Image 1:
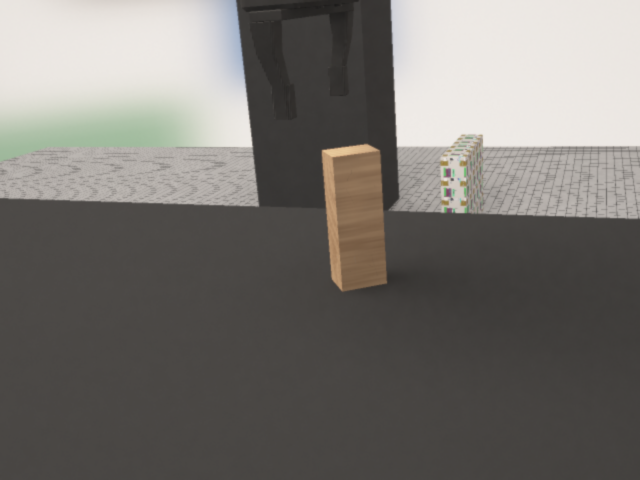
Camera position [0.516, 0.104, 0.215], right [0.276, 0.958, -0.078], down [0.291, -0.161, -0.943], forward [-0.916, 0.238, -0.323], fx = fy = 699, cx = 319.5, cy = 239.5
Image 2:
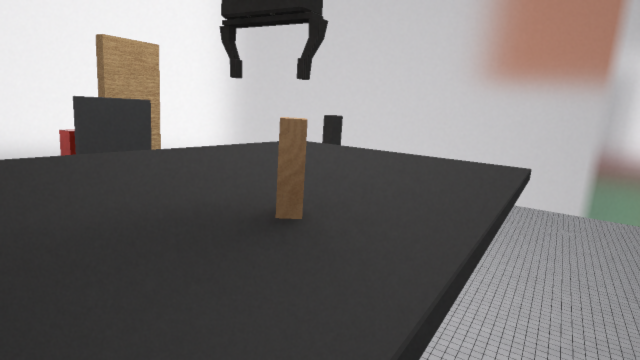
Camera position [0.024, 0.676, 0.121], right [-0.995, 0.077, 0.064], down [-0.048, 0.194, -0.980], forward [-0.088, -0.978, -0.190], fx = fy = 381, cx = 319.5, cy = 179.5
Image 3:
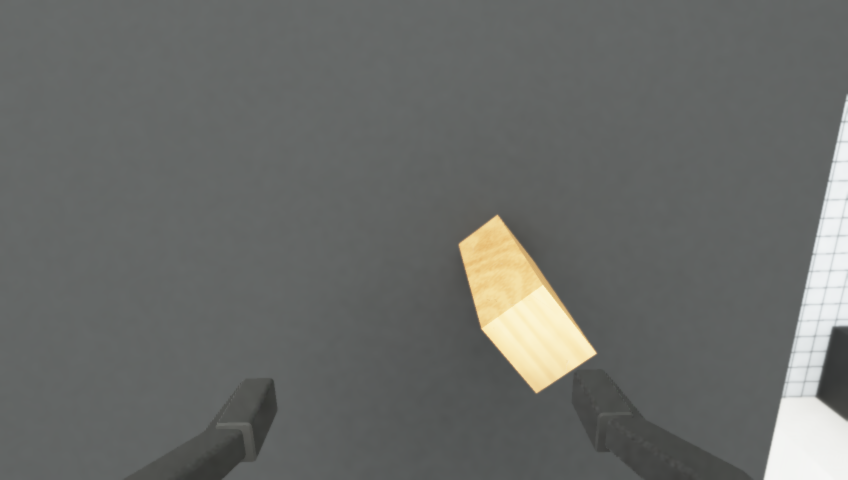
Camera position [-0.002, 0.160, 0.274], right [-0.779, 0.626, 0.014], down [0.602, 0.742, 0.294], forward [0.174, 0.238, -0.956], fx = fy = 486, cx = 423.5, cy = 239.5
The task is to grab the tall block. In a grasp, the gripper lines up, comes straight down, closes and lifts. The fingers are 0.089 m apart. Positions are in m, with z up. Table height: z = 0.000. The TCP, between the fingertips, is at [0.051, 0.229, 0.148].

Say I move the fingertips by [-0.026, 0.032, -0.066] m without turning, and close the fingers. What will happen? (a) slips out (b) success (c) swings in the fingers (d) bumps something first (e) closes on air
b

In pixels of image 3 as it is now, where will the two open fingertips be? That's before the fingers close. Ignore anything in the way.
[413, 319] and [617, 314]

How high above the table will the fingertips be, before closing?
0.082 m

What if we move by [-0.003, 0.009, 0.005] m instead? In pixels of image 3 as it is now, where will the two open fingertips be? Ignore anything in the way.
[298, 419] and [600, 410]

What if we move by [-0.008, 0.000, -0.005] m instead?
[299, 371] and [589, 363]

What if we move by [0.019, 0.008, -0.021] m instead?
[270, 404] and [522, 397]
